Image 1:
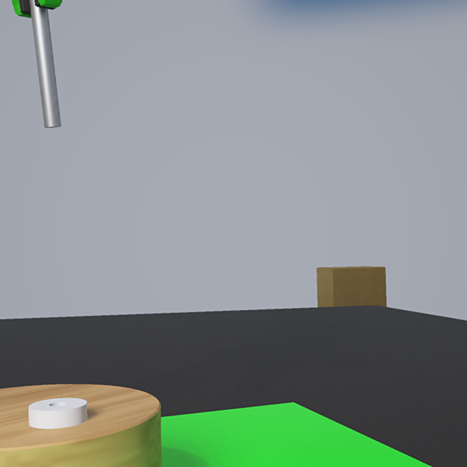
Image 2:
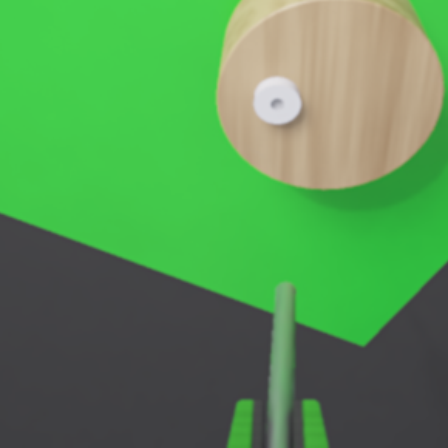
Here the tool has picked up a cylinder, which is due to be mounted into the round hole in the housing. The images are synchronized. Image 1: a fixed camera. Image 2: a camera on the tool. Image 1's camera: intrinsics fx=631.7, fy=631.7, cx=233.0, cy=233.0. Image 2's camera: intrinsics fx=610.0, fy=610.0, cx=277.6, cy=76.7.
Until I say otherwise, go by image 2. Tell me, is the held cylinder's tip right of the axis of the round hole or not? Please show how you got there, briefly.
Tip at (286, 290), round hole at (277, 104)
Gap along the axis ≈ 86.1 mm
Pushed straight in, it lands at (281, 104)
Its miss has a component of 4.1 px right
Scale that way ≈ 2.68 px/mm
Offset = 4.1 / 2.68 = 1.5 mm
=> yes
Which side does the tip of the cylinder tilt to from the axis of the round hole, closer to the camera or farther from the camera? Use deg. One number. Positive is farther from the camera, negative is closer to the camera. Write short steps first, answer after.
Tip at (286, 290)
30 mm back along its center line: (281, 390)
If it were straight, that would be at (288, 405)
The difference has a component of 13.9 px closer to the camera
At about 2.88 px/mm, that's 13.9 / 2.88 = 4.8 mm
Its back end leans asin(4.8 / 30) = 9° that way, so its tip points farther from the camera
=> 9
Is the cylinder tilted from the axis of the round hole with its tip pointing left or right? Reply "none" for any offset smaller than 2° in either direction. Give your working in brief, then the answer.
Tip at (286, 290)
30 mm back along its center line: (281, 390)
If it were straight, that would be at (288, 405)
The difference has a component of 6.9 px left
At about 4.81 px/mm, that's 6.9 / 4.81 = 1.4 mm
Its back end leans asin(1.4 / 30) = 3° that way, so its tip points right
=> right
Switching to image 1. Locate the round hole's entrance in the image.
(58, 404)
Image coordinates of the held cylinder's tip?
(52, 127)
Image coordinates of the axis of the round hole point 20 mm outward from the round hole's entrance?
(57, 338)
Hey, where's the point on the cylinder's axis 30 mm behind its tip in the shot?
(41, 28)
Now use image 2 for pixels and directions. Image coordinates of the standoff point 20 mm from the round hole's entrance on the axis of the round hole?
(277, 135)
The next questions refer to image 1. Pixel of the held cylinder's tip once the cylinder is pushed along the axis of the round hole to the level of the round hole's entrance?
(55, 403)
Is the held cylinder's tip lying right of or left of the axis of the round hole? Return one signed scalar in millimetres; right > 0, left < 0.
-0.8
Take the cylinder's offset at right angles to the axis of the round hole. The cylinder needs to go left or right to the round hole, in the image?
Right
